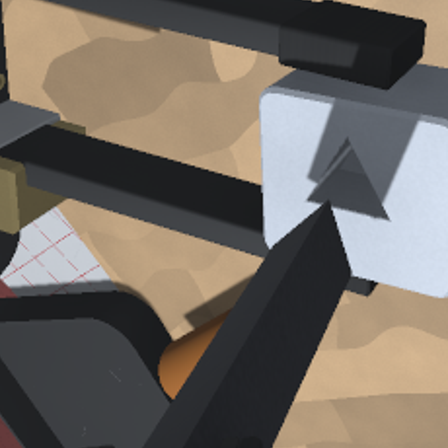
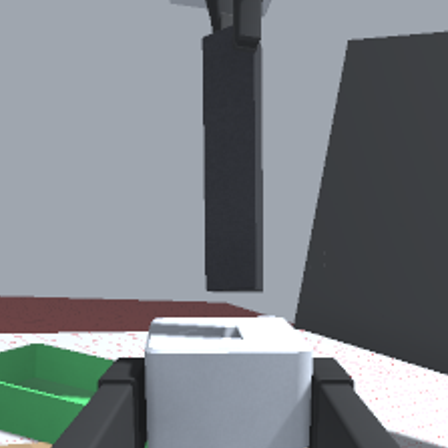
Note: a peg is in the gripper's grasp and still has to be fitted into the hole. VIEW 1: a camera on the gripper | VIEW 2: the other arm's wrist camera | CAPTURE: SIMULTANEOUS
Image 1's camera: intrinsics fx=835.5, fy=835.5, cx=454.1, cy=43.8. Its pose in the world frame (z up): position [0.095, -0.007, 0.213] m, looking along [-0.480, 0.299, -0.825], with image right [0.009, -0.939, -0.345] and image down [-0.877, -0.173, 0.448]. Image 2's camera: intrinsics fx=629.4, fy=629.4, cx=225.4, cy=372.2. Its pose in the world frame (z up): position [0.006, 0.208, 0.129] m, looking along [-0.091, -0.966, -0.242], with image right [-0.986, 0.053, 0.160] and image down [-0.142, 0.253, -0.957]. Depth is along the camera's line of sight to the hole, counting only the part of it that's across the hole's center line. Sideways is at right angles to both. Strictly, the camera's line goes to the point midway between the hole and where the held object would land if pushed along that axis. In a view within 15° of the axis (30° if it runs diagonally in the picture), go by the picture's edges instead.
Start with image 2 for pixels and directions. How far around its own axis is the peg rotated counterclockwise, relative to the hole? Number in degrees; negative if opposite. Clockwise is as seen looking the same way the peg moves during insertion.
-14
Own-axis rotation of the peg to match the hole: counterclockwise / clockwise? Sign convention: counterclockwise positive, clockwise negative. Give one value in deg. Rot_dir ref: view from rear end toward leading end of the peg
14
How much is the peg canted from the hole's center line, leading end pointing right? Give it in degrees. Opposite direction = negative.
1
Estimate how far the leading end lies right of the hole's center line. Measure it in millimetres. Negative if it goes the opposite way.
5.6
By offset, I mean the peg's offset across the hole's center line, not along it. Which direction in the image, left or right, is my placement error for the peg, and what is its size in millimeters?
Right, 5.6 mm
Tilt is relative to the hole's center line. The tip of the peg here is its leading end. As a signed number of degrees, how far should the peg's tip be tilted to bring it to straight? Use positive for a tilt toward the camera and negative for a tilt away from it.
-11°
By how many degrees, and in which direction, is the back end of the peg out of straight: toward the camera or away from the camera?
11°, away from the camera
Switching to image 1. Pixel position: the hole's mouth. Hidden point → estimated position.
(346, 186)
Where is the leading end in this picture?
(318, 238)
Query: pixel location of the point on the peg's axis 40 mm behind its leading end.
(229, 397)
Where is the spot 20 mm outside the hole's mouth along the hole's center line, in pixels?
(293, 240)
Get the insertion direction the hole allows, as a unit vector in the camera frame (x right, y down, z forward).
[0.34, -0.30, 0.89]
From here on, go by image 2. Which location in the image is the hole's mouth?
(218, 332)
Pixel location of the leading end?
(241, 291)
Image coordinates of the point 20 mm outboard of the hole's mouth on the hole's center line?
(218, 249)
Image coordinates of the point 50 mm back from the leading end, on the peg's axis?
(239, 79)
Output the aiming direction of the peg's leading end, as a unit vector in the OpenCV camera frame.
[0.01, 1.00, 0.06]
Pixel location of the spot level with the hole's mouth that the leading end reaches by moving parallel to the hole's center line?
(241, 332)
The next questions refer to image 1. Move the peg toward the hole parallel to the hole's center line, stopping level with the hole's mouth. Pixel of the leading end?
(344, 211)
